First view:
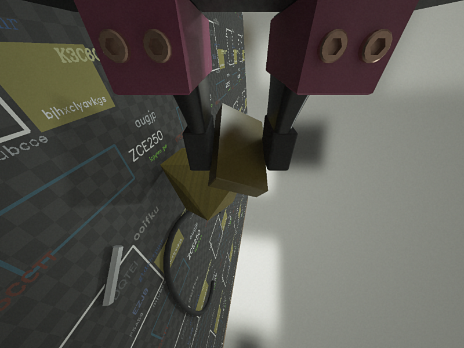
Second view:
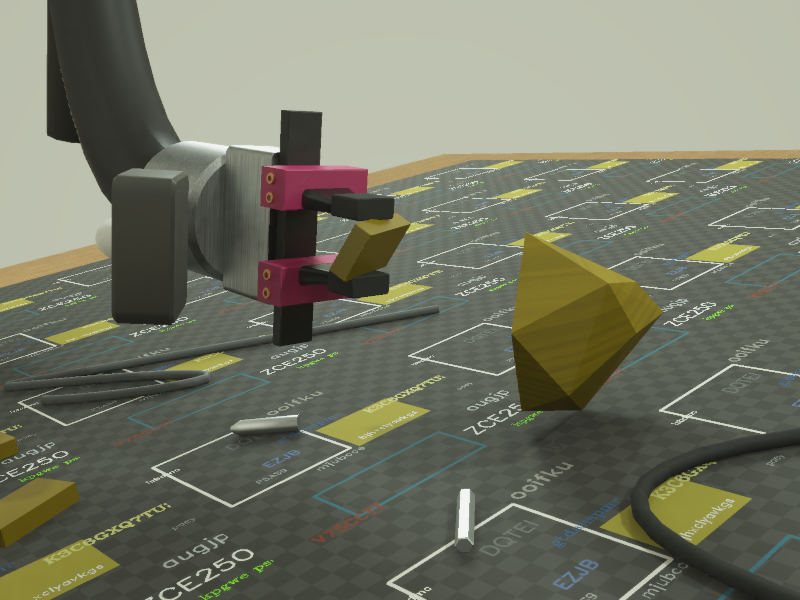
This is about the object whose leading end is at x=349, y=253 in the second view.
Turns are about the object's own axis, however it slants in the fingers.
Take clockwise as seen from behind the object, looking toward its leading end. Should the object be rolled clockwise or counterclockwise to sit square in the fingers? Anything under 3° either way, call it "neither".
clockwise
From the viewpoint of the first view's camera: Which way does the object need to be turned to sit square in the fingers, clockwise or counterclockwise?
counterclockwise
